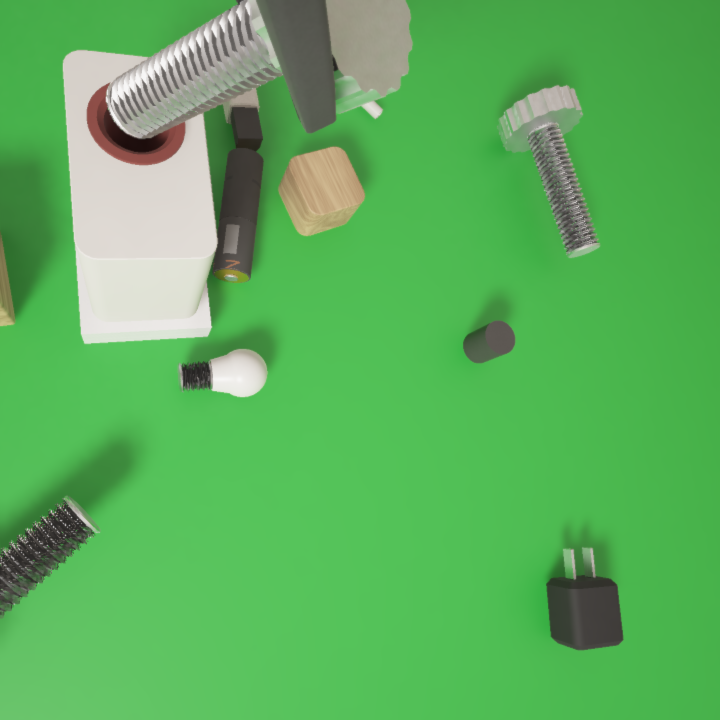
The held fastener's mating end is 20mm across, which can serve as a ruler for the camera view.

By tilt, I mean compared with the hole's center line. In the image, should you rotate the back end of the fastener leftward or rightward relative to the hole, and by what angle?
Leftward, 32°
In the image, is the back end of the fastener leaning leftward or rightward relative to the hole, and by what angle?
Rightward, 32°
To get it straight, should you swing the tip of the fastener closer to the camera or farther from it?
closer
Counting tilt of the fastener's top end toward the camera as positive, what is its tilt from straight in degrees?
10°
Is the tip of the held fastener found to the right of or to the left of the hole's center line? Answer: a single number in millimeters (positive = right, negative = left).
-1
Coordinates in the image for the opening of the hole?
[137, 120]
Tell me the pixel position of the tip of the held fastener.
[133, 108]
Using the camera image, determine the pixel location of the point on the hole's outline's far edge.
[136, 93]
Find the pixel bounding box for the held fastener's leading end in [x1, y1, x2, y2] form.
[107, 79, 157, 137]
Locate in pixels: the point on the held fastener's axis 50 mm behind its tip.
[235, 54]
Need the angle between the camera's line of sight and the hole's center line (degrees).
33 degrees
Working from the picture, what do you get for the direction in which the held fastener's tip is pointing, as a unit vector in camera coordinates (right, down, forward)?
[-0.80, 0.04, 0.60]
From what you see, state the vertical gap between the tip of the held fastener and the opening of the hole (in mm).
7 mm
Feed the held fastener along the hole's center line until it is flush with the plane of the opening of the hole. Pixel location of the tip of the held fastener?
[133, 120]
